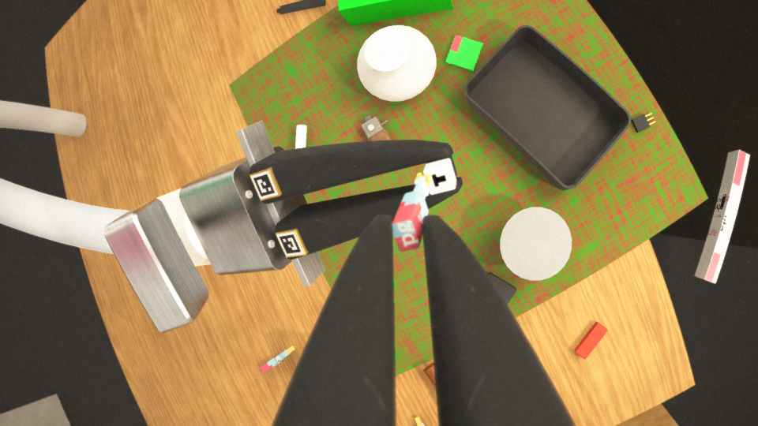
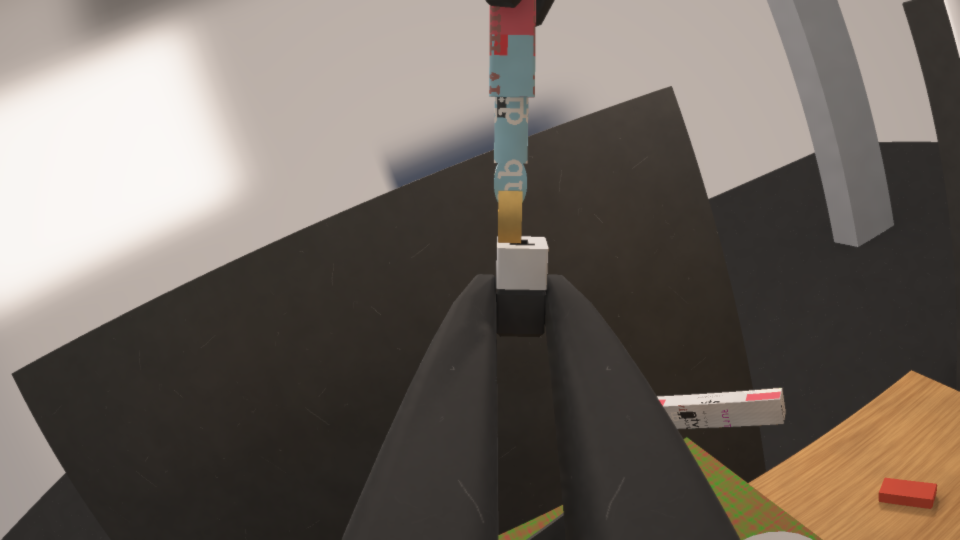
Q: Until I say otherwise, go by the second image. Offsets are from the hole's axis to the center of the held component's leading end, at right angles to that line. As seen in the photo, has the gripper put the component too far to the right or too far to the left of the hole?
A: It has put it too far to the left.

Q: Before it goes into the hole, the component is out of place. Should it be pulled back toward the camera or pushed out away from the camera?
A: Pushed out

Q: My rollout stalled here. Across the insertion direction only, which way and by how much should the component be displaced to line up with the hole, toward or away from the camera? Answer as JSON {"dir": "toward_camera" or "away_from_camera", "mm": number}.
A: {"dir": "away_from_camera", "mm": 5.9}
